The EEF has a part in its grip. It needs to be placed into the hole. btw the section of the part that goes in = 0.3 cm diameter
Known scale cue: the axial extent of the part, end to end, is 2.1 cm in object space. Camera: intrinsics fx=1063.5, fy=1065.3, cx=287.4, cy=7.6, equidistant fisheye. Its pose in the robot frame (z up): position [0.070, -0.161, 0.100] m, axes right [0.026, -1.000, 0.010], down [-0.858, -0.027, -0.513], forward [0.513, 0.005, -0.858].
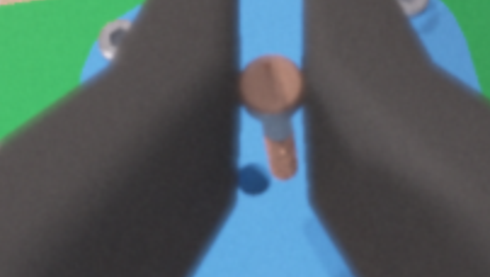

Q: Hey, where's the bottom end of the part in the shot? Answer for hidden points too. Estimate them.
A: (284, 167)

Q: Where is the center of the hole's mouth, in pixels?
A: (253, 179)

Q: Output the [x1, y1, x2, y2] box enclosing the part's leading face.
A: [270, 154, 298, 181]

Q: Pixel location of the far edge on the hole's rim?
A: (253, 162)

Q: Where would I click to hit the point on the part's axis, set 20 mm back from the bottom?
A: (271, 86)

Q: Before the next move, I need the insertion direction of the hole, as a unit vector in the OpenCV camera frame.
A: [-0.01, 0.51, 0.86]

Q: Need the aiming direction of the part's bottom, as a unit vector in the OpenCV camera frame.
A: [0.05, 0.48, 0.87]

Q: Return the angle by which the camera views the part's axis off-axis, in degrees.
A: 20.7°

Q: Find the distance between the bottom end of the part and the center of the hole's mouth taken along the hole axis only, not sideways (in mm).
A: 3.7 mm

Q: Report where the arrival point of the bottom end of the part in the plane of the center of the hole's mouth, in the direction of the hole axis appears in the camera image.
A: (284, 181)

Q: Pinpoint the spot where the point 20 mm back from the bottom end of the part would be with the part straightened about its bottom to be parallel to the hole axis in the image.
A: (286, 79)

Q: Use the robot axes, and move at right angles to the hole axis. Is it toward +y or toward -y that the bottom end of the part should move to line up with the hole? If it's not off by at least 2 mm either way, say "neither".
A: +y

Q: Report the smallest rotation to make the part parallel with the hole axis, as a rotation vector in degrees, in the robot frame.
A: [4, 2, 0]

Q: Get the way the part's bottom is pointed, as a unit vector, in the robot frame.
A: [0.03, -0.06, -1.00]

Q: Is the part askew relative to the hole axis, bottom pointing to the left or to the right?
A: right

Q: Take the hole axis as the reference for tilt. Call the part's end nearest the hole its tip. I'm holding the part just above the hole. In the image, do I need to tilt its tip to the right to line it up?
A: No

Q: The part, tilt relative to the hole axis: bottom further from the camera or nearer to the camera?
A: further

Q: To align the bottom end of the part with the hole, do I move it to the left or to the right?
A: left

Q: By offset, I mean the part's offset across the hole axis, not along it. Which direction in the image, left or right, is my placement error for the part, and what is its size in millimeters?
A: Right, 3.2 mm

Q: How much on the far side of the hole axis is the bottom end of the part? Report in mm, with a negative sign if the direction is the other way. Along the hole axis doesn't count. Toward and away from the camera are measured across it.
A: -0.2

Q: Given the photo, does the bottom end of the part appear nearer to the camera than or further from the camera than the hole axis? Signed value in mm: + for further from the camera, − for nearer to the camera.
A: -0.2
